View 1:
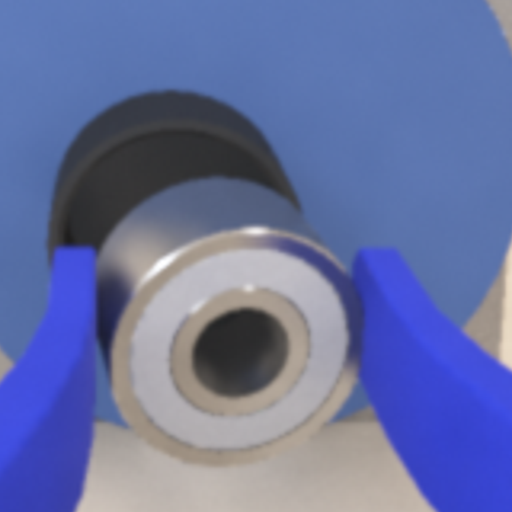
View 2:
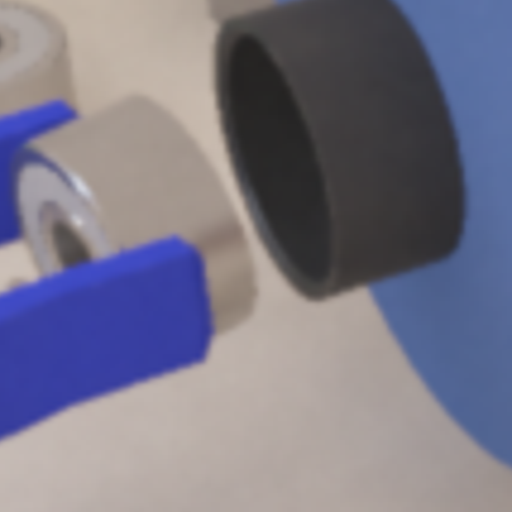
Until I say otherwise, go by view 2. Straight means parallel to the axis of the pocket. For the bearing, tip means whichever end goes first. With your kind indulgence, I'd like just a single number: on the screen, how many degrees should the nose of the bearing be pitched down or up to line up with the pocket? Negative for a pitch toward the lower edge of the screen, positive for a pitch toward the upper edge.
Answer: -9°

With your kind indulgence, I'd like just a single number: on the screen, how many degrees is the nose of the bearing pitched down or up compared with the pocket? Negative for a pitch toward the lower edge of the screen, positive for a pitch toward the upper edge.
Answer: +9°

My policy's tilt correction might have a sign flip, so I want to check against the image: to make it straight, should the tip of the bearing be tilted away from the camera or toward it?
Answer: The tip should be tilted toward the camera.

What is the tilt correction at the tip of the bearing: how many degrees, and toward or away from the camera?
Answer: 5° toward the camera

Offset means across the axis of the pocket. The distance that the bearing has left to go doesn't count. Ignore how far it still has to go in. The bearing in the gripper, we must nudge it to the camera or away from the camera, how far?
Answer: Away from the camera, 2.3 mm.

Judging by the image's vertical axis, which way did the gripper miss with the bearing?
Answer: Down
